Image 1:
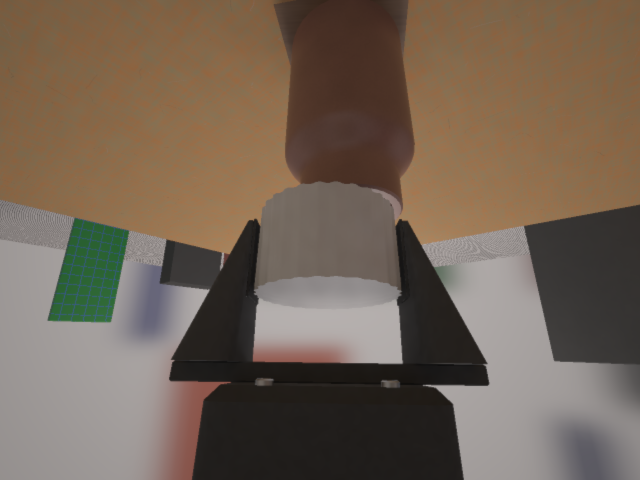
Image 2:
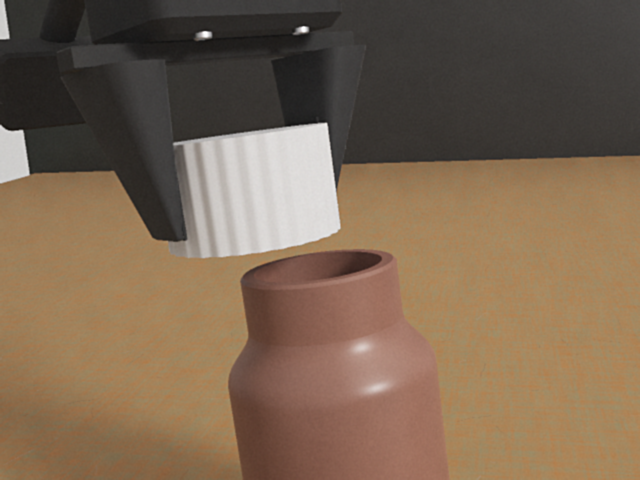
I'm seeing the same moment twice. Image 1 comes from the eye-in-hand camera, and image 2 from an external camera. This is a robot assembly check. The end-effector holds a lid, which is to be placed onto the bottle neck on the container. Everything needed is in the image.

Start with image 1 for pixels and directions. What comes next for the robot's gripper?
Shift the lid 10 mm to the right and 16 mm away from the viewer. Then push it straight on.

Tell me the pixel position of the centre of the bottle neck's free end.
x=350, y=214

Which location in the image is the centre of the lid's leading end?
x=327, y=218

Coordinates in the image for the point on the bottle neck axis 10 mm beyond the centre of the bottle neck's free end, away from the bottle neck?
x=350, y=233

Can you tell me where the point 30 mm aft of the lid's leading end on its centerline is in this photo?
x=327, y=291

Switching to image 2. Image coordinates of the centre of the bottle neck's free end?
x=317, y=265

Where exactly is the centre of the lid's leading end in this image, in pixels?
x=255, y=238

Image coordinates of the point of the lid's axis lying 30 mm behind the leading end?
x=241, y=141

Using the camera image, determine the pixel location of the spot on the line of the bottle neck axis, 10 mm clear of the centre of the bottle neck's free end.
x=313, y=233

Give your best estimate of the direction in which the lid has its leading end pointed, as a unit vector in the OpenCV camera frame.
[0.13, 0.98, 0.17]

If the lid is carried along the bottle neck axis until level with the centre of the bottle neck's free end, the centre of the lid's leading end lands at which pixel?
x=260, y=270

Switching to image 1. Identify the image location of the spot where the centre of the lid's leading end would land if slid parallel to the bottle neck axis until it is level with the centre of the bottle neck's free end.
x=327, y=196
